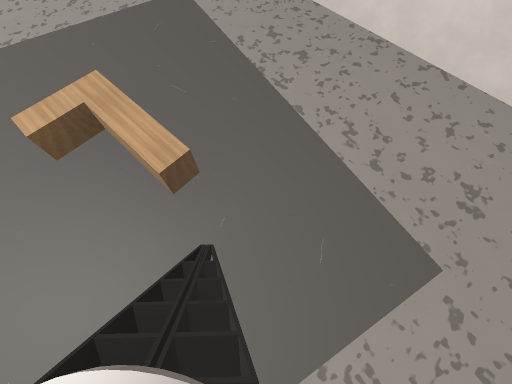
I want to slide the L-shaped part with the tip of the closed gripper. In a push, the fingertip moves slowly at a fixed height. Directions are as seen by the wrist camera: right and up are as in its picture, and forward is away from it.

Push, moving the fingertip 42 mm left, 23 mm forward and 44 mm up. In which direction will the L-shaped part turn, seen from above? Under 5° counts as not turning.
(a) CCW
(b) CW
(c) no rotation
c
